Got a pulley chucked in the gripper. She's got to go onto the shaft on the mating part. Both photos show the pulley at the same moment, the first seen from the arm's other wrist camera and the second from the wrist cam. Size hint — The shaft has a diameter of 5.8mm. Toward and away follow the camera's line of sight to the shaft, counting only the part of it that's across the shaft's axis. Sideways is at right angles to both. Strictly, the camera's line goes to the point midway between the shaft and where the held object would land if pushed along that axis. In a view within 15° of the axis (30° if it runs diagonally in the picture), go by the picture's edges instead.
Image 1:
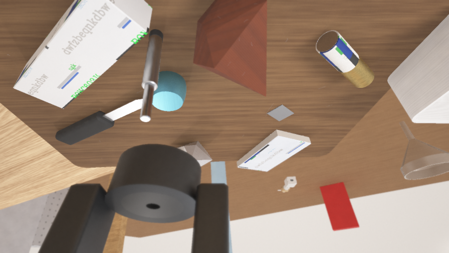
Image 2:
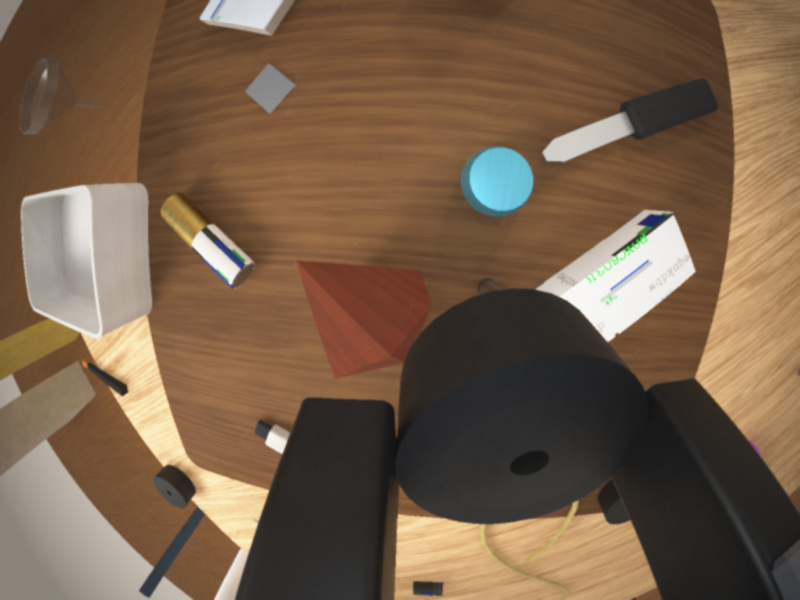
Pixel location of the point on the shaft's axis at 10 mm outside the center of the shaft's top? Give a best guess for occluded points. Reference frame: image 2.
[528, 365]
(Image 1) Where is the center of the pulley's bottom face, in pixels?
[161, 167]
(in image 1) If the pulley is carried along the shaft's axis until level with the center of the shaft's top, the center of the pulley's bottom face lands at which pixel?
[164, 123]
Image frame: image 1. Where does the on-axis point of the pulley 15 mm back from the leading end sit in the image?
[155, 195]
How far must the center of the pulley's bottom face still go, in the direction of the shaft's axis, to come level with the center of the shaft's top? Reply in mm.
26.9 mm
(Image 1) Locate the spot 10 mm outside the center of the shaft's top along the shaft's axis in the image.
[143, 134]
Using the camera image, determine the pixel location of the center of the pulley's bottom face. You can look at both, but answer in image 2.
[504, 381]
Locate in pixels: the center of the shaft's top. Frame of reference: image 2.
[520, 349]
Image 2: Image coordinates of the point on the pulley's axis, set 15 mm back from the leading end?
[522, 439]
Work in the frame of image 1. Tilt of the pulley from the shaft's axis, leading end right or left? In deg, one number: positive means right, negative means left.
7
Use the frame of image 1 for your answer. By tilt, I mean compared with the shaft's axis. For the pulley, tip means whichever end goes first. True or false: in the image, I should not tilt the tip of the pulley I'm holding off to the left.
False
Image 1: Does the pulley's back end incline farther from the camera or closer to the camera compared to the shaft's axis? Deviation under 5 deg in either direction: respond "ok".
Closer
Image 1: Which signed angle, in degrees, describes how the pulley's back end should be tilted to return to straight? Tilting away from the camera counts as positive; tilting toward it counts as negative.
+8°
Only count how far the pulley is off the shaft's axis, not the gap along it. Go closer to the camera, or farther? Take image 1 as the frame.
Closer.
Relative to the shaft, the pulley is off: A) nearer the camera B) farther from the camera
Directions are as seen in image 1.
B
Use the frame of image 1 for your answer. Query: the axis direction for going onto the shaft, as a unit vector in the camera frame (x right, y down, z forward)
[-0.08, -0.84, 0.54]
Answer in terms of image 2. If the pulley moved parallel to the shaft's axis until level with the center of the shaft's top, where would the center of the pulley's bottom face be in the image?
[487, 332]
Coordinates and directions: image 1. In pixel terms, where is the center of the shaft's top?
[145, 119]
